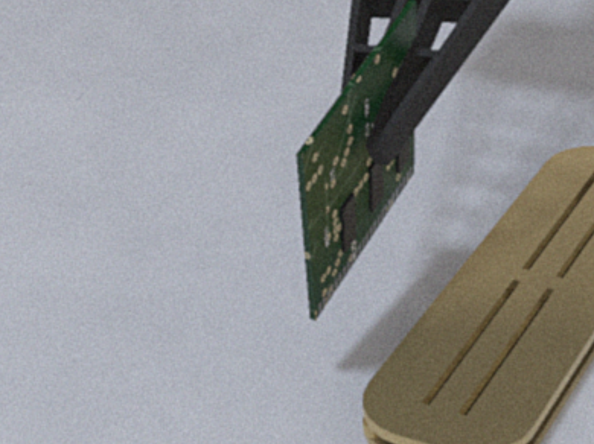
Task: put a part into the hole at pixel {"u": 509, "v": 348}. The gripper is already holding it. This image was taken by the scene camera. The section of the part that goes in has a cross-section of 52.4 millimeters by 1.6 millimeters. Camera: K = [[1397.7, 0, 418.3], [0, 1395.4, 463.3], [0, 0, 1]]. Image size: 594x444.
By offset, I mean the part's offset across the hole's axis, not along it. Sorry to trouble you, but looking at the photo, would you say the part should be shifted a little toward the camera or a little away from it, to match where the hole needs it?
toward
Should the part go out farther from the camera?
No
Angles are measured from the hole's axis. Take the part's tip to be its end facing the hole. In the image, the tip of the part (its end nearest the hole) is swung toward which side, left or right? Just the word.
left
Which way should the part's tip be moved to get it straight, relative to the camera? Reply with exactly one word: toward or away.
toward
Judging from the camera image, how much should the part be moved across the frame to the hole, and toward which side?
33.5 mm toward the right
